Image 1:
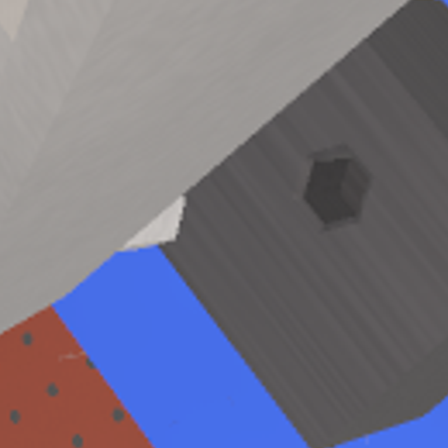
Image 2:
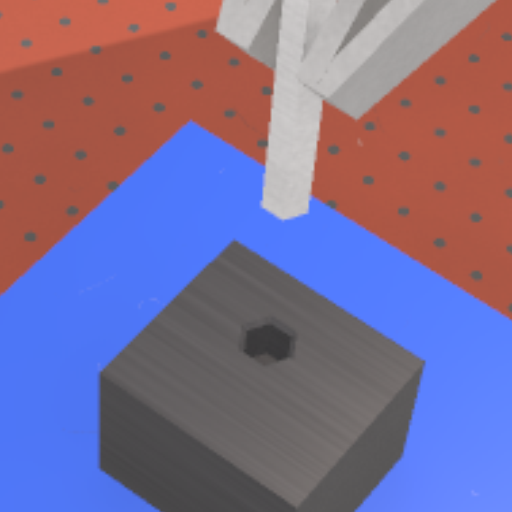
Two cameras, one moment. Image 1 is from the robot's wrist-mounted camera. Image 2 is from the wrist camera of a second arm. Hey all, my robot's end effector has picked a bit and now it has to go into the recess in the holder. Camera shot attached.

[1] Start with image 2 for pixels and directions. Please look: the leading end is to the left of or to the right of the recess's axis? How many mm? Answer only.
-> 0.1 mm right
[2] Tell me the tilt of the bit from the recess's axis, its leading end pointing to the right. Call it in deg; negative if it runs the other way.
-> 0.1
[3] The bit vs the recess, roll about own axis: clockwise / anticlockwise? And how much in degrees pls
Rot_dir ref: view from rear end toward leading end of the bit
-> 0.0 degrees
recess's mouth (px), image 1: (331, 188)
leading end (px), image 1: (155, 209)
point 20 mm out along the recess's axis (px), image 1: (205, 202)
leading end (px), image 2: (285, 201)
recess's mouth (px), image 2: (267, 341)
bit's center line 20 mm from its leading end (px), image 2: (300, 78)
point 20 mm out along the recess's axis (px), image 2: (280, 240)
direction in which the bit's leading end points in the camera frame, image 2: [-0.08, 0.58, 0.81]
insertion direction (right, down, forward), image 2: [-0.08, 0.59, 0.81]
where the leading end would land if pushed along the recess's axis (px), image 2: (268, 341)
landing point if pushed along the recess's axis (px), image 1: (332, 189)
